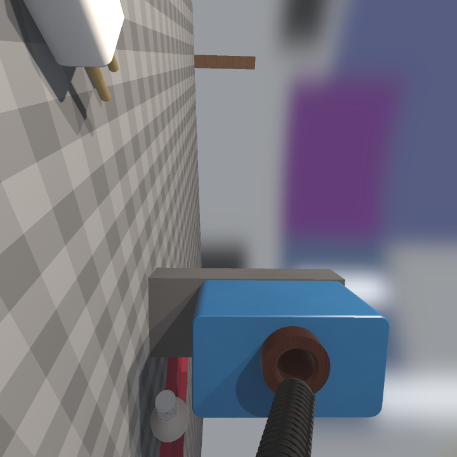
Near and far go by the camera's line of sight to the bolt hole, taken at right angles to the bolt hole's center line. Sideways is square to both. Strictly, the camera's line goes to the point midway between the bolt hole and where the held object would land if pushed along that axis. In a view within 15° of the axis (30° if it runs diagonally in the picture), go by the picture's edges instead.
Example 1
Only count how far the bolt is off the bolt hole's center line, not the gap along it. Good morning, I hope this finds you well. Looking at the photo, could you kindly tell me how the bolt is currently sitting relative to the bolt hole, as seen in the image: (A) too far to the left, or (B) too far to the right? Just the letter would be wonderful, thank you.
A
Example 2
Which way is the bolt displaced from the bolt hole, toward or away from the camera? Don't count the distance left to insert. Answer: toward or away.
away
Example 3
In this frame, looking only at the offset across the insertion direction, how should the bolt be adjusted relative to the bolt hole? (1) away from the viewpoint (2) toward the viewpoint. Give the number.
2
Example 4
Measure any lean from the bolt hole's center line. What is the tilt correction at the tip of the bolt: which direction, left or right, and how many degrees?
Left, 17.4°
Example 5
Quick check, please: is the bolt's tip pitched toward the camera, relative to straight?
No
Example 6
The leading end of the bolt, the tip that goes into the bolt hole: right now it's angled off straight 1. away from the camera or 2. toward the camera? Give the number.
1
